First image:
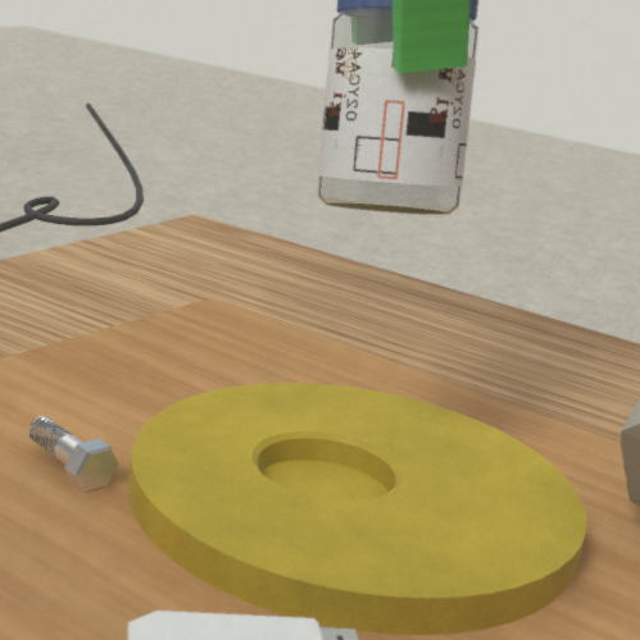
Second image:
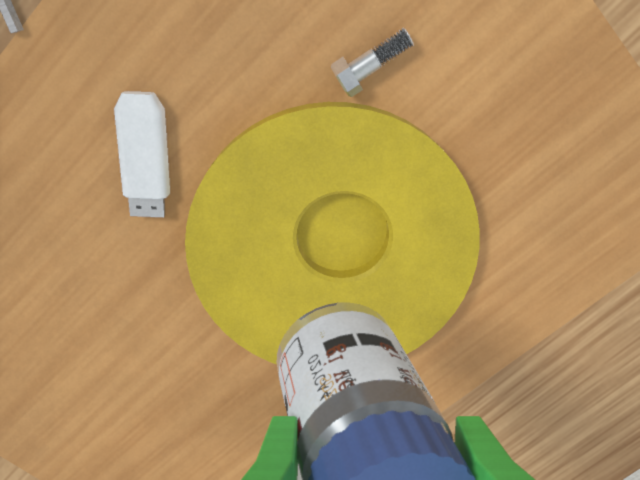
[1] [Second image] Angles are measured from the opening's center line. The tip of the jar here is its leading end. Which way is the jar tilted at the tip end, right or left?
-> Left

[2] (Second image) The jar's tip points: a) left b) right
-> a

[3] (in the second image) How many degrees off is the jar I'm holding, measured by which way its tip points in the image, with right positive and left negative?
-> -11°

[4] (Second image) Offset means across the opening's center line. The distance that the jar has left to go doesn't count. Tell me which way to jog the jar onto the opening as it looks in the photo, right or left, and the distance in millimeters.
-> Right, 6.8 millimeters

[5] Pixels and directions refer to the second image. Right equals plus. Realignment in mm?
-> 6.8 mm

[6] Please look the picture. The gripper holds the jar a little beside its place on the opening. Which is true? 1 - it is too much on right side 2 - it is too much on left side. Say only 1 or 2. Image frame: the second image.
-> 2

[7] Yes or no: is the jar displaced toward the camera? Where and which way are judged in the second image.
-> No

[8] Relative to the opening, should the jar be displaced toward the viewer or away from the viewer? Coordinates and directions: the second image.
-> Toward the viewer
